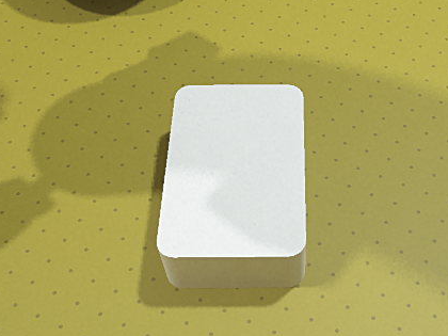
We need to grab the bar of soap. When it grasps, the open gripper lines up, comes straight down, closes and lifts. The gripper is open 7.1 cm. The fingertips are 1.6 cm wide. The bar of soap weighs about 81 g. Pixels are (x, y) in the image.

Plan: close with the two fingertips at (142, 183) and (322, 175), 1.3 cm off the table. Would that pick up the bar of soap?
Yes.
